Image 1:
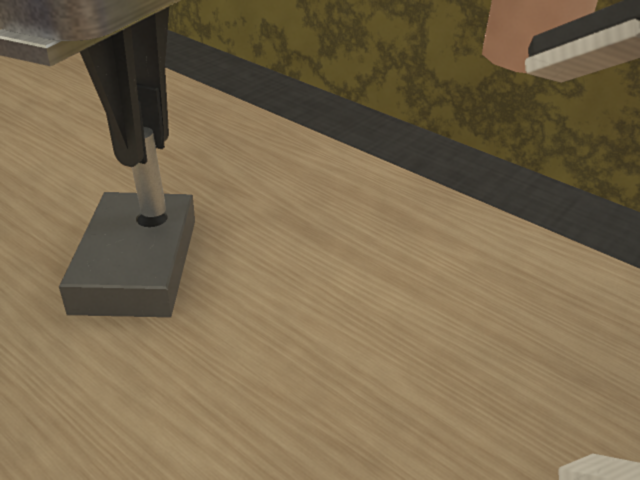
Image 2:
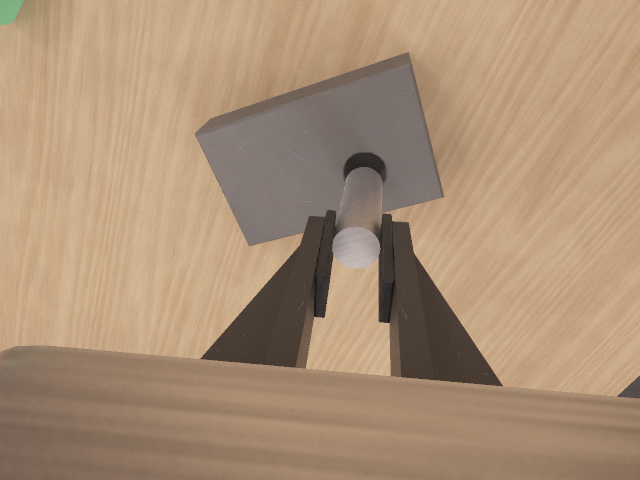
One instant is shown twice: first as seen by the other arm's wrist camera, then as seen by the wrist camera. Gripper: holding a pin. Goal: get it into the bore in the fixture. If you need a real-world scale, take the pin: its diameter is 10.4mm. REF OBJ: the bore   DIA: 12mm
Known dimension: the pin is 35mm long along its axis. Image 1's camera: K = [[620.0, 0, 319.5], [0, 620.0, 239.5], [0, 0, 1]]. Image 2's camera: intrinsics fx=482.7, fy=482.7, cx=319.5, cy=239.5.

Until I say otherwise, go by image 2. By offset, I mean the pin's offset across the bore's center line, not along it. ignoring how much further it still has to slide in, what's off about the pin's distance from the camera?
it's too far

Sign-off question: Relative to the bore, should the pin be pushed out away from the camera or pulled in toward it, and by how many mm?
In toward the camera, 1.5 mm

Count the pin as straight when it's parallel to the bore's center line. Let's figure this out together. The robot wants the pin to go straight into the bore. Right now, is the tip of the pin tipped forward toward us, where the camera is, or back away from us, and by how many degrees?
Back away from us, 2 degrees.
